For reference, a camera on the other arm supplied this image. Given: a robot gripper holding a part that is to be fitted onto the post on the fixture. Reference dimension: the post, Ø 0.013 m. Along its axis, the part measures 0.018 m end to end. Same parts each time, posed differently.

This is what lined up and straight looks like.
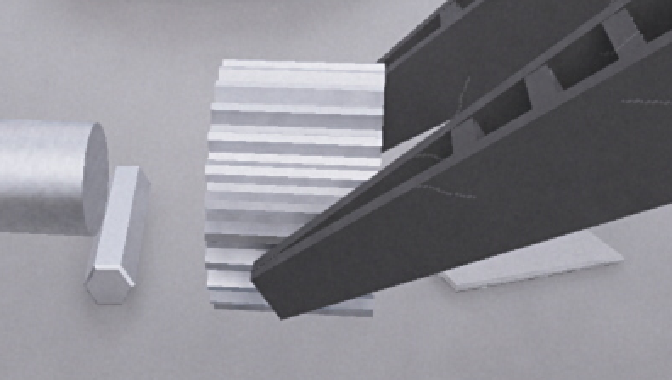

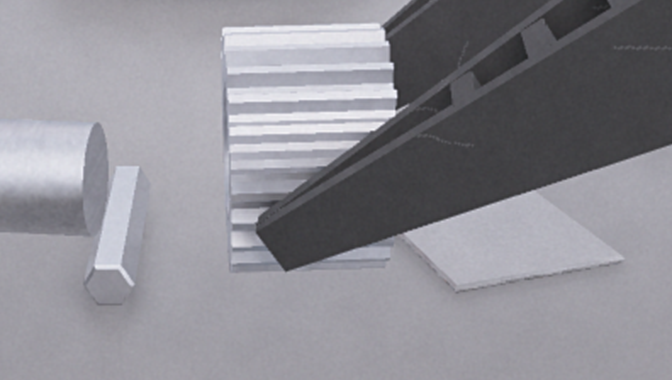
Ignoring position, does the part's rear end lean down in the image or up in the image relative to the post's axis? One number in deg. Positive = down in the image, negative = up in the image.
-4.1
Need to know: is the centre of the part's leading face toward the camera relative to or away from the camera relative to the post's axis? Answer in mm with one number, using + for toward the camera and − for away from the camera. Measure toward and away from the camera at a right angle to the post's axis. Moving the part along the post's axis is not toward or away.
-3
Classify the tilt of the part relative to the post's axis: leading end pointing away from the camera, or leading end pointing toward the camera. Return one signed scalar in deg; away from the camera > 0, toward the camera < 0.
-8.6
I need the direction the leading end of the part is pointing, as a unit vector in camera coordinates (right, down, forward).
[-1.00, 0.03, -0.03]

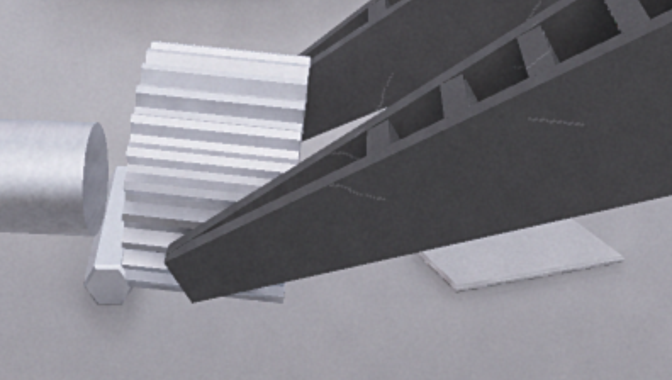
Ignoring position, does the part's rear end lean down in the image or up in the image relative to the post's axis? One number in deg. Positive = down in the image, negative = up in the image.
+3.8
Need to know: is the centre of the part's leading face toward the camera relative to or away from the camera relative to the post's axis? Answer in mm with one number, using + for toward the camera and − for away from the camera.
-1
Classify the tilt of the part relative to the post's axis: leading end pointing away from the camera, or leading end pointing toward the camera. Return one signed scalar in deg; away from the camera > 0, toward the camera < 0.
-3.1
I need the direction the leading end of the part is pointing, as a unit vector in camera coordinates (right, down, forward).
[-0.99, -0.11, 0.06]

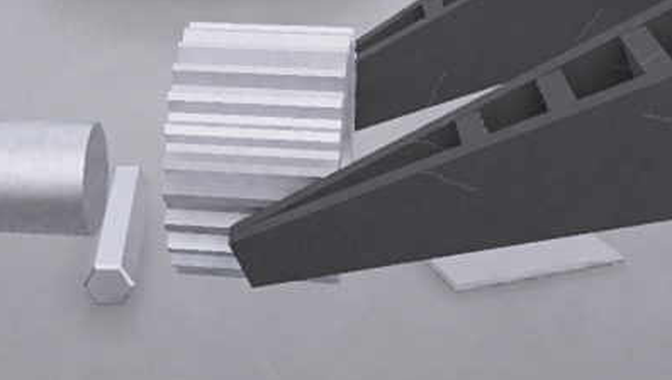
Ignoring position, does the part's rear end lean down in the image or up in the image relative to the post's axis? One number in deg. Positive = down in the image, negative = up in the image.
+0.8
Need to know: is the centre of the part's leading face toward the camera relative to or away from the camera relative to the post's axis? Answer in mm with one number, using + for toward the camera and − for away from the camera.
+1
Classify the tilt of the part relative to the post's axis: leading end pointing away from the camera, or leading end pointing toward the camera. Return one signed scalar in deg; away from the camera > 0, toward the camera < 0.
+2.0
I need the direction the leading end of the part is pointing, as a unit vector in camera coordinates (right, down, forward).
[-0.99, -0.06, 0.15]

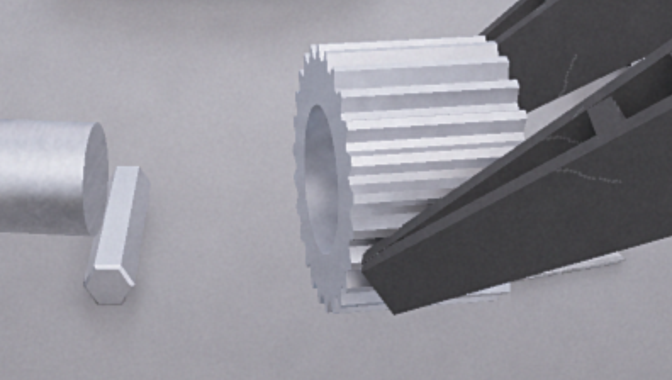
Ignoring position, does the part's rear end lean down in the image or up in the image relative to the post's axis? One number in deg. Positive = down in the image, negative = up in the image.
-6.1
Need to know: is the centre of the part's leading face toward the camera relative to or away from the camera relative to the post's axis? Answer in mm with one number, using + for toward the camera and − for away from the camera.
+9
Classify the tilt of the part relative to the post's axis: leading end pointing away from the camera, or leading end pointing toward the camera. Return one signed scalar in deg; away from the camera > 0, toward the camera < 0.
-15.0
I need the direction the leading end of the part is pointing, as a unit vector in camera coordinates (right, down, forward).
[-0.99, 0.07, -0.13]

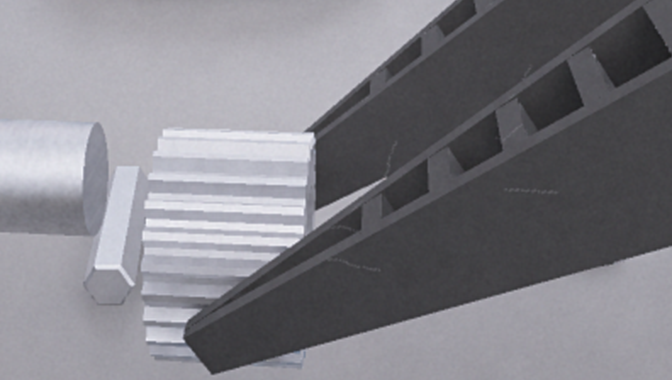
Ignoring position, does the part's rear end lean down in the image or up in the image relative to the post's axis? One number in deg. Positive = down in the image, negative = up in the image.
0.0
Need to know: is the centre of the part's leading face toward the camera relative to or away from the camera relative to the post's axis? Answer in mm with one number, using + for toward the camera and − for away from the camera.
-9
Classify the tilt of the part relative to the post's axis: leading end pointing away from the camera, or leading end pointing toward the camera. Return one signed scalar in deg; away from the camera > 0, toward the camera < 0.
0.0
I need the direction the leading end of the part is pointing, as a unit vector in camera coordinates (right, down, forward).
[-0.99, -0.05, 0.12]

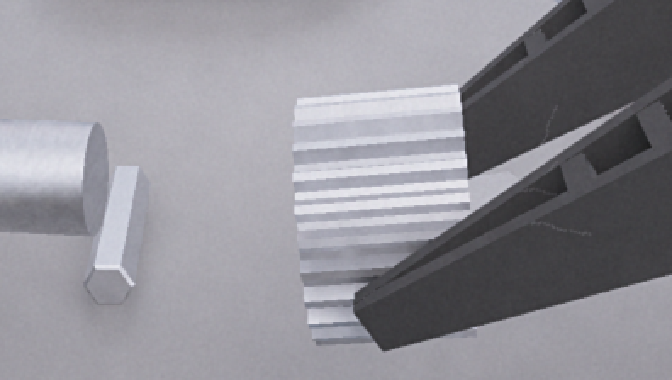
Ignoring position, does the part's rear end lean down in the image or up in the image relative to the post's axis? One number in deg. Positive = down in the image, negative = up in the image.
-6.9
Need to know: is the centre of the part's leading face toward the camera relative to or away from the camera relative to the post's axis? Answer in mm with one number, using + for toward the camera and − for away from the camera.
-2
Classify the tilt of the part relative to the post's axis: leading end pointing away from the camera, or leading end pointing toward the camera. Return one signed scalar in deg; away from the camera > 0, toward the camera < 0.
+2.7
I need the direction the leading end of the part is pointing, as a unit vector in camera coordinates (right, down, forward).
[-0.98, 0.07, 0.17]
